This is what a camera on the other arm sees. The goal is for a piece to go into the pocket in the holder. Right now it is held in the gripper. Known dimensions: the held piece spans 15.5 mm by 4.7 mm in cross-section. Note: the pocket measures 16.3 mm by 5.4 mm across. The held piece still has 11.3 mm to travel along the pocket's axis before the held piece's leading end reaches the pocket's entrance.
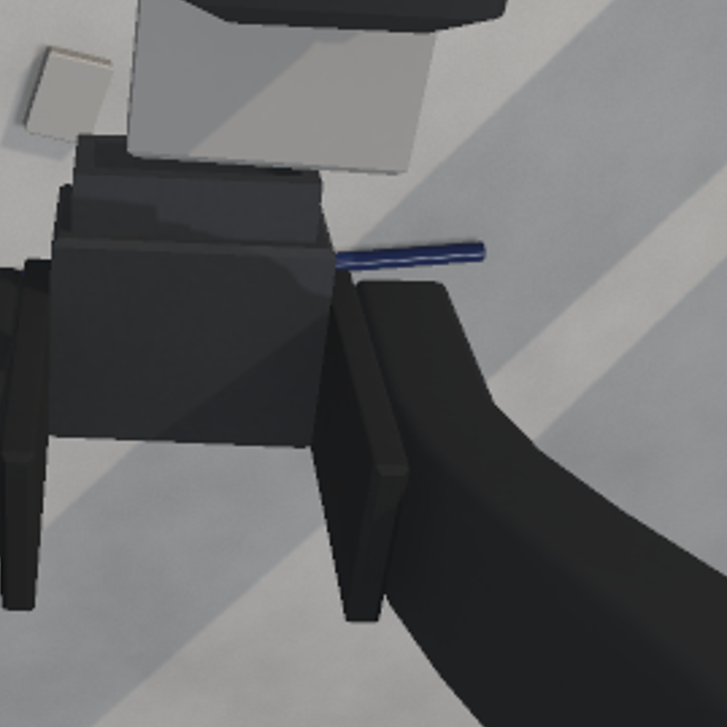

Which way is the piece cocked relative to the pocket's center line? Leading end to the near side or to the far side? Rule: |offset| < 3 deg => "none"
none
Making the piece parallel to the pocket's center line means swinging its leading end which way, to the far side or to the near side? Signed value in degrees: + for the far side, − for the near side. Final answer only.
0
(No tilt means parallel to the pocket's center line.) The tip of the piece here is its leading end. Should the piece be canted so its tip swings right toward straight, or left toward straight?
Right
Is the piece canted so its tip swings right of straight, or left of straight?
Left
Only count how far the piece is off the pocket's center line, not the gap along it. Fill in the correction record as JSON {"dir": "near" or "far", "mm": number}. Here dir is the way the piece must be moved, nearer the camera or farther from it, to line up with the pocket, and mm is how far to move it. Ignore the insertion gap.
{"dir": "far", "mm": 25.4}
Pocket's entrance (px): (195, 158)
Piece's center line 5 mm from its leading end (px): (274, 69)
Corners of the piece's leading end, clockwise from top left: (135, 131), (383, 149), (395, 175), (135, 156)
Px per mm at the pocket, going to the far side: 4.9
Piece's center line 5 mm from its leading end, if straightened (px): (270, 69)
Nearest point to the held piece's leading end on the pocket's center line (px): (206, 18)
